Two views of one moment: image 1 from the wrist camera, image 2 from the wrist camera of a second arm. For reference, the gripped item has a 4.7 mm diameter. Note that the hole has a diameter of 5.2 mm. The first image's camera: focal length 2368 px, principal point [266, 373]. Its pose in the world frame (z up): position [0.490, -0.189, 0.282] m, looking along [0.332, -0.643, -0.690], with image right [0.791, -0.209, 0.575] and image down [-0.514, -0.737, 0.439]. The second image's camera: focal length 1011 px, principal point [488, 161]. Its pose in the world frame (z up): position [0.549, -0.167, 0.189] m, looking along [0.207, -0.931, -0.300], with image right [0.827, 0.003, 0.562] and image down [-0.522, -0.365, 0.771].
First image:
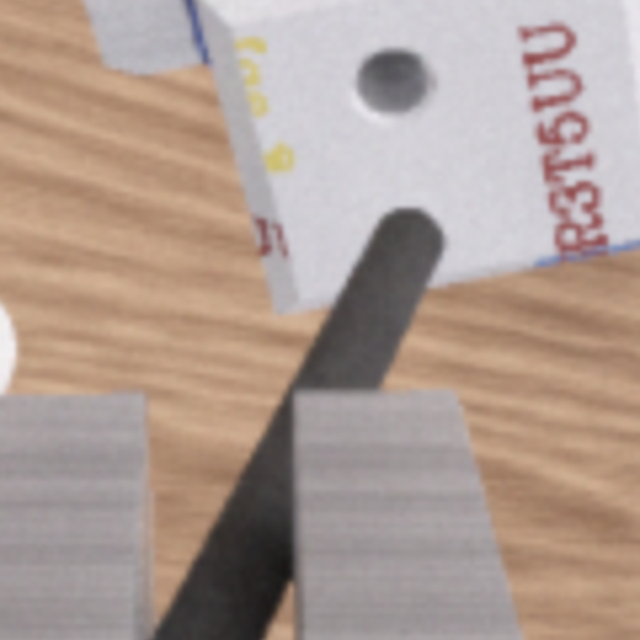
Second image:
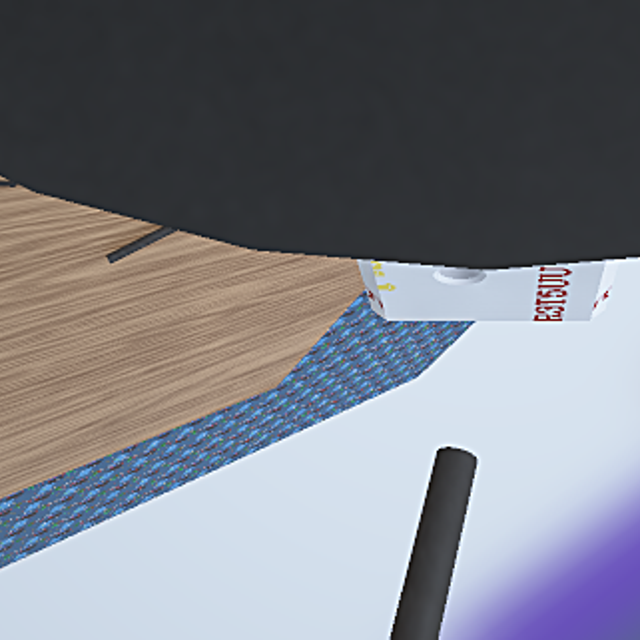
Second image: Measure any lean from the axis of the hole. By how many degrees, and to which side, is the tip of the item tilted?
12.0° to the right
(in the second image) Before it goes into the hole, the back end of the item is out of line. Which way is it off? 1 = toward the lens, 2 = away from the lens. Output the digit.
1
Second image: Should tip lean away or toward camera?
toward
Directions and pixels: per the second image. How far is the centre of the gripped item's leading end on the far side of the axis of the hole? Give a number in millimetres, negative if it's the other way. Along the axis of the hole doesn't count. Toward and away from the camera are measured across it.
0.0
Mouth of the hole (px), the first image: [392, 86]
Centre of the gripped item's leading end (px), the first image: [409, 241]
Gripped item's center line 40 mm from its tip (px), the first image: [261, 535]
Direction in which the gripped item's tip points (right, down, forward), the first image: [0.23, -0.41, 0.88]
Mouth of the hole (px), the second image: [459, 275]
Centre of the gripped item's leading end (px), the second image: [457, 456]
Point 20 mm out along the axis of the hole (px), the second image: [457, 445]
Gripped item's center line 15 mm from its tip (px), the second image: [424, 596]
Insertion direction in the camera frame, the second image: [0.00, -0.88, 0.47]
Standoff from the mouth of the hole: 21.3 mm
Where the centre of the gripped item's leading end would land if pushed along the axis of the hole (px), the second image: [459, 275]
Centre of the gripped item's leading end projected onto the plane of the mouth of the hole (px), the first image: [392, 86]
